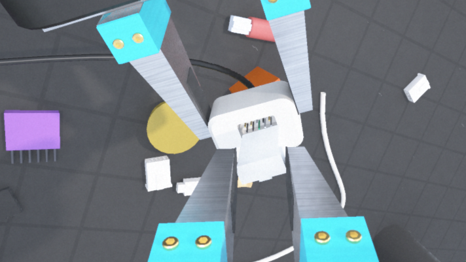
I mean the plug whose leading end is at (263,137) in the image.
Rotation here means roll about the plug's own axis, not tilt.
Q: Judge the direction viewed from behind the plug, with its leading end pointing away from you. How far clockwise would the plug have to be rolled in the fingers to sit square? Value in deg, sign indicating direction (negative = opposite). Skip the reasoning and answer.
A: 19
